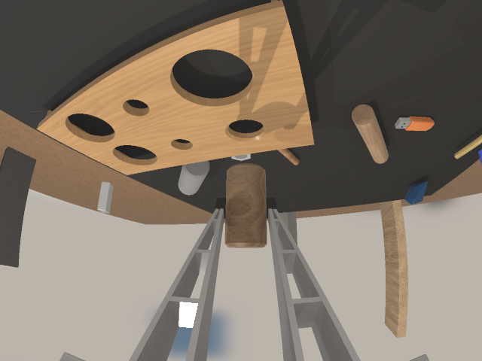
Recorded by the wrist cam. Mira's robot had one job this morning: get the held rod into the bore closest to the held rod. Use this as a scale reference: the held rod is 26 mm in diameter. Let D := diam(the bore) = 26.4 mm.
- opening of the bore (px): (246, 131)
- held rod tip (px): (246, 169)
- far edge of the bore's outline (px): (246, 140)
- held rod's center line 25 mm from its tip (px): (246, 206)
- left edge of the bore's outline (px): (227, 131)
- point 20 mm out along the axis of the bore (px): (246, 156)
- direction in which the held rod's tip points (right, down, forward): [0.01, -0.94, 0.33]
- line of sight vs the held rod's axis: 68°
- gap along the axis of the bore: 30 mm
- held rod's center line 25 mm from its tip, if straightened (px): (246, 206)
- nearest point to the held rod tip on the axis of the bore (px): (246, 169)
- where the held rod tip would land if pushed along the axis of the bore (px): (246, 131)
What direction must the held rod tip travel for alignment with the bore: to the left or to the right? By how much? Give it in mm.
0 mm
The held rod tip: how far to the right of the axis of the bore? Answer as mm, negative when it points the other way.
0
